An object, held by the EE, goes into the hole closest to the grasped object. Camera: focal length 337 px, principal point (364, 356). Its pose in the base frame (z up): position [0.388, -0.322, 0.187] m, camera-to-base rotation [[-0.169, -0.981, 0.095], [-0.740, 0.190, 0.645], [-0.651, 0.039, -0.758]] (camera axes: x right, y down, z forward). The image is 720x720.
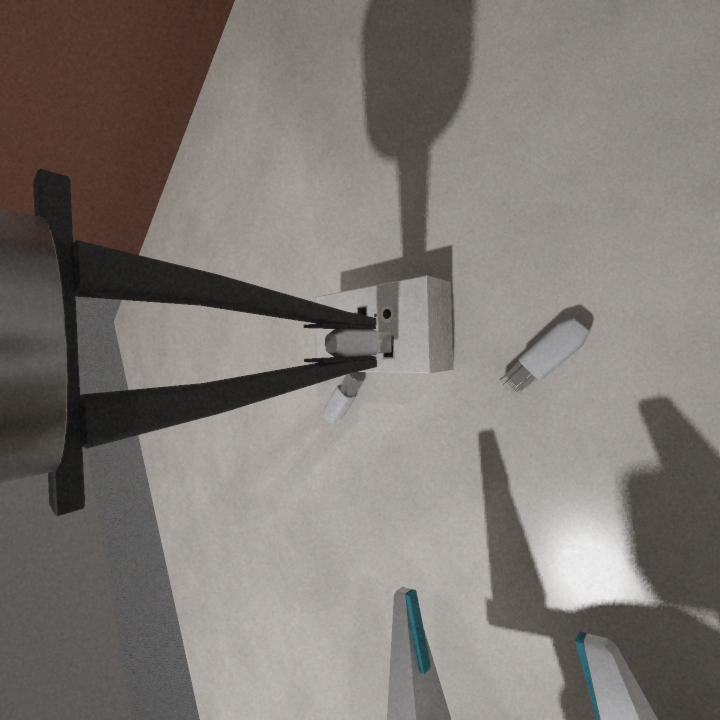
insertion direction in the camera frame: [0.65, -0.04, 0.76]

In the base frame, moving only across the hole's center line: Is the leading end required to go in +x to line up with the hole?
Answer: no
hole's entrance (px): (388, 347)

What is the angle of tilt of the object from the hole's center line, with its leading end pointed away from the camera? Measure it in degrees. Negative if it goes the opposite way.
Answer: 0

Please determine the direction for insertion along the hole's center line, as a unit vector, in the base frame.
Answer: [0.00, 0.00, -1.00]
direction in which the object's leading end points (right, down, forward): [0.65, -0.05, 0.76]

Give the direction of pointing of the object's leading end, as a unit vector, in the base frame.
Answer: [0.01, 0.00, -1.00]
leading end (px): (386, 342)
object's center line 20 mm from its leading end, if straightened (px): (364, 342)
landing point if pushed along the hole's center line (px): (388, 342)

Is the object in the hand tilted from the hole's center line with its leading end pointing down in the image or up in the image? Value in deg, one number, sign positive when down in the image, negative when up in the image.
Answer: -1
